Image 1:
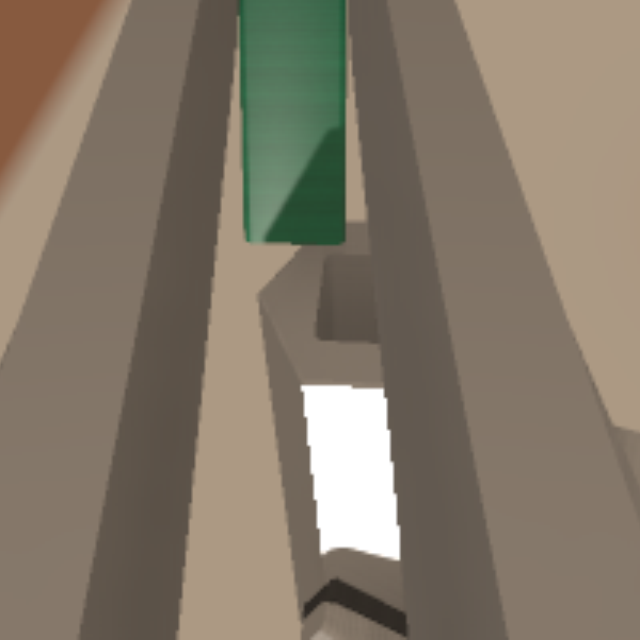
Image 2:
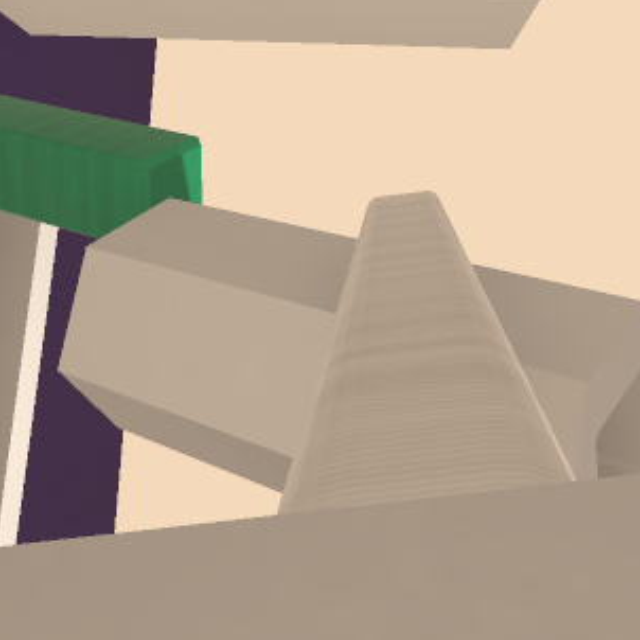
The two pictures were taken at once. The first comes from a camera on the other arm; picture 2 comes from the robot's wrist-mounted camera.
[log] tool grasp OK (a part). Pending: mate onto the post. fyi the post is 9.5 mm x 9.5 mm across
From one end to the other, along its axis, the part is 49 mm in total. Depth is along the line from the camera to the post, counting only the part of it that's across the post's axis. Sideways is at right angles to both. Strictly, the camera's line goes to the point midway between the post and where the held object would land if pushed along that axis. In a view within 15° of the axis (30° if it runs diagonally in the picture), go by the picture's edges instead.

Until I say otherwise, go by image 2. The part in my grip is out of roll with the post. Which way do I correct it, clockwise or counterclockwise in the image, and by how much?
Clockwise, by 6°.
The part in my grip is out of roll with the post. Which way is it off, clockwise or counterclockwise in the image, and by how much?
Counterclockwise, by 6°.
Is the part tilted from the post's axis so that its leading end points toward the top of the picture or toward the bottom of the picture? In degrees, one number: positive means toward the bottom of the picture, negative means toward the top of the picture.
+1
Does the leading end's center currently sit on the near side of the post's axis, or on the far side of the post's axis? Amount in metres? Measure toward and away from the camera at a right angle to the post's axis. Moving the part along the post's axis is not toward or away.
near side, 0.0017 m
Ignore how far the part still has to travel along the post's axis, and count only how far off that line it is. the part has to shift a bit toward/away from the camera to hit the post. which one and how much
away, 1.7 mm
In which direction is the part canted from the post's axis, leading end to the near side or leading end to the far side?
far side
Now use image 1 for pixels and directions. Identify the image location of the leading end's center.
(373, 297)
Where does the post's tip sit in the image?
(296, 214)
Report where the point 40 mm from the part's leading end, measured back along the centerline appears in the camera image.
(396, 576)
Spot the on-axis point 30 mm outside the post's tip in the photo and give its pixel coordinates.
(298, 441)
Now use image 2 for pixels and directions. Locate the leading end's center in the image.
(142, 309)
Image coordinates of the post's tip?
(177, 194)
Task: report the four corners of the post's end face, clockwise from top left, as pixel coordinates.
(149, 168), (201, 144), (203, 217), (152, 246)
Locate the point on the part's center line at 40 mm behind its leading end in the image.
(518, 424)
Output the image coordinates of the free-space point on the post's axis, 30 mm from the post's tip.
(444, 260)
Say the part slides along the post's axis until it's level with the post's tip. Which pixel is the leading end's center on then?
(131, 306)
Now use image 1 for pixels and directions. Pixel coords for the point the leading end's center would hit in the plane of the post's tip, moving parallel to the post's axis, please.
(373, 285)
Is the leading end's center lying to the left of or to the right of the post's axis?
right
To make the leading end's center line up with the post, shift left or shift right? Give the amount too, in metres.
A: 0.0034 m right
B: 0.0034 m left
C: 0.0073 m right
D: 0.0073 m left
D
